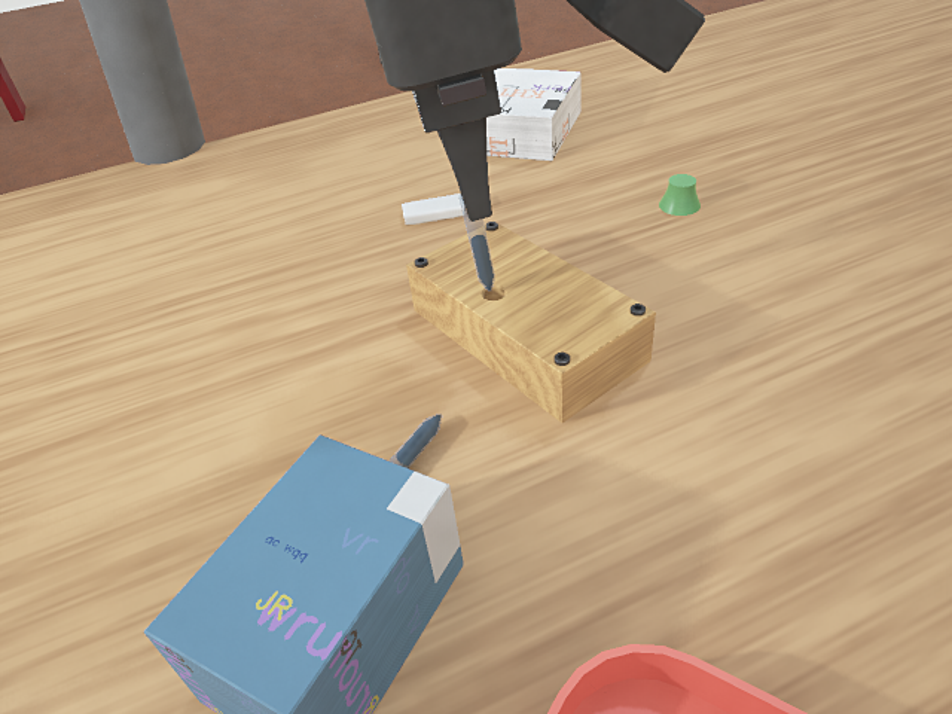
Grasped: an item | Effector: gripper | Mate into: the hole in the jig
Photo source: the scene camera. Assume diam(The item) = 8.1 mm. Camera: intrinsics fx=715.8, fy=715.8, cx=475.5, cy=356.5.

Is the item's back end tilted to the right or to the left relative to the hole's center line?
Left

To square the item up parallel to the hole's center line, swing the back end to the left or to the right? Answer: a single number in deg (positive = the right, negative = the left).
6
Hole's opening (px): (494,292)
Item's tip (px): (489,290)
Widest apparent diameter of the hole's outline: 22 px
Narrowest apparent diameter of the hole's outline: 13 px
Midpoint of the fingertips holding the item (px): (478,212)
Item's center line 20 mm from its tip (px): (481,254)
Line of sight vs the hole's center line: 53°
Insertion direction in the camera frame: [0.09, 0.74, 0.66]
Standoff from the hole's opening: 0.9 mm
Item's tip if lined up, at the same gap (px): (493,291)
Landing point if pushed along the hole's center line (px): (489,292)
